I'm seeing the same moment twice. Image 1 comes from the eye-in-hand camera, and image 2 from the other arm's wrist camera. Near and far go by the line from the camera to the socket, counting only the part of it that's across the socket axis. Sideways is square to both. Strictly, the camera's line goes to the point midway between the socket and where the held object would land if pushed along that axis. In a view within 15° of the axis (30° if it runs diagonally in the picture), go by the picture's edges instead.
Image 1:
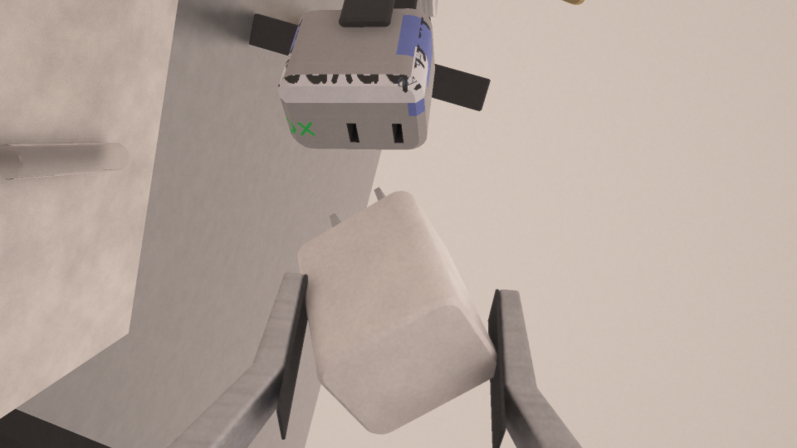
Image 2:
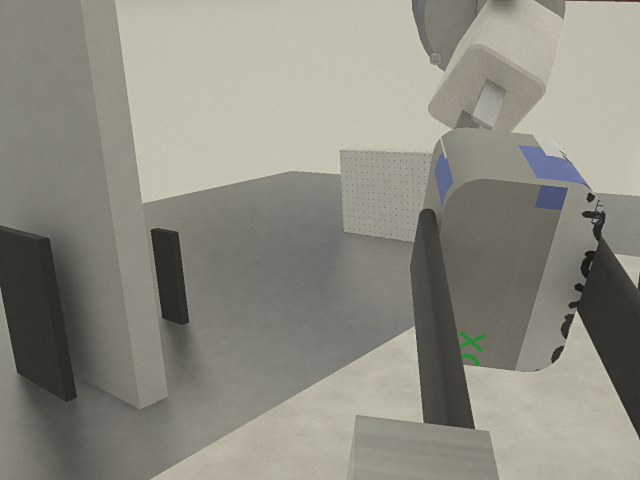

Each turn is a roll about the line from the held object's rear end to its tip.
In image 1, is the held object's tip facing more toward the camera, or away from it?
away
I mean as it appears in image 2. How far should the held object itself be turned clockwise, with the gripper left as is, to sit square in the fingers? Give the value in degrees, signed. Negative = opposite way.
-31
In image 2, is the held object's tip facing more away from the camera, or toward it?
toward
